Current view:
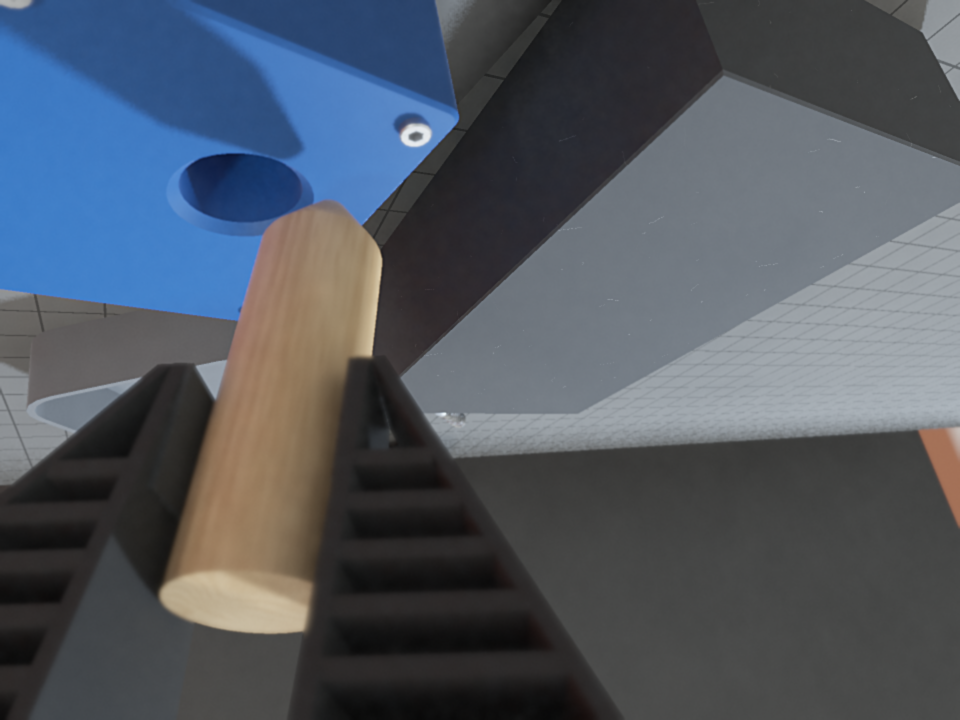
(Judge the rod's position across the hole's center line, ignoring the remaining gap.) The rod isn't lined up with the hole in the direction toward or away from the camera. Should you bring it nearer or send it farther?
Farther
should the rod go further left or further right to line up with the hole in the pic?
further left
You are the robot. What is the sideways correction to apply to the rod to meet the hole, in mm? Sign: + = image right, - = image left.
-12.8 mm
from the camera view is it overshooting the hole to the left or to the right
to the right
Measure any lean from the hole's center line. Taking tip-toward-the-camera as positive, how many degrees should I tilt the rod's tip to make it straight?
15.9 degrees
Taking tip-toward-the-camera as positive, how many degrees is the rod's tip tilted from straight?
-15.9 degrees
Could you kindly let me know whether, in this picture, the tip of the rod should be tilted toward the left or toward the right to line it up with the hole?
The tip should be tilted toward the left.
